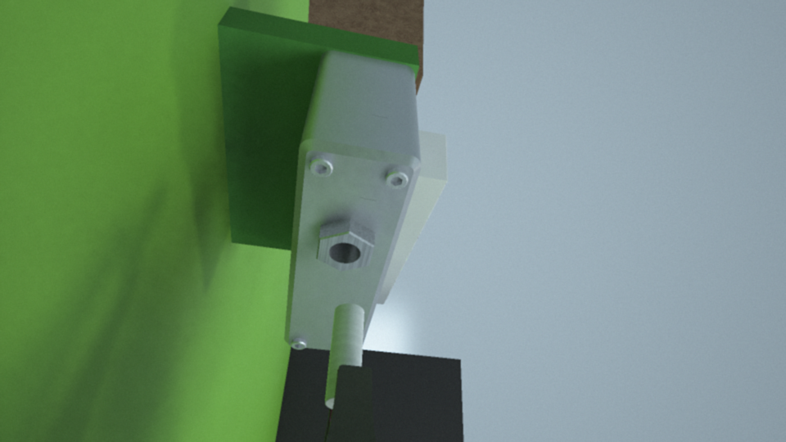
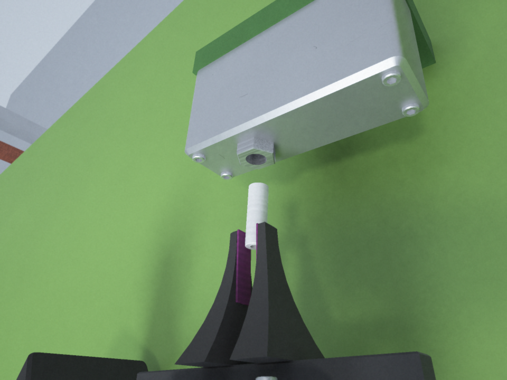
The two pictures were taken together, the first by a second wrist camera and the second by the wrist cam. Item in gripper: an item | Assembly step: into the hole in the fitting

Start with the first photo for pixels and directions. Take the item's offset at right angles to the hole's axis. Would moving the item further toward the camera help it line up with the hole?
Yes

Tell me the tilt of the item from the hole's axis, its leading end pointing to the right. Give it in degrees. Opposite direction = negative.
0

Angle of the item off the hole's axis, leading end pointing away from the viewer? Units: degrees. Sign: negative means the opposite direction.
0

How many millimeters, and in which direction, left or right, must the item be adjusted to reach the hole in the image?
2.4 mm, left
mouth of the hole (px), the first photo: (344, 253)
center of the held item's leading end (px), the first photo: (349, 311)
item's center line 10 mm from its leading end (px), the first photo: (346, 348)
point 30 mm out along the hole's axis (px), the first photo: (334, 359)
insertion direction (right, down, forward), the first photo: [0.00, -0.71, 0.70]
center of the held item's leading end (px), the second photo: (258, 187)
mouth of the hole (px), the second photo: (256, 159)
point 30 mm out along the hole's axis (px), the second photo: (252, 230)
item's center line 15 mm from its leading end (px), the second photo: (256, 225)
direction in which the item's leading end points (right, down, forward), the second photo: [0.05, -0.89, 0.46]
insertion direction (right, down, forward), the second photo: [0.05, -0.89, 0.46]
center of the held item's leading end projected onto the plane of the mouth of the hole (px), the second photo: (260, 153)
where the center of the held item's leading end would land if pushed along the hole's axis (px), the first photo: (352, 264)
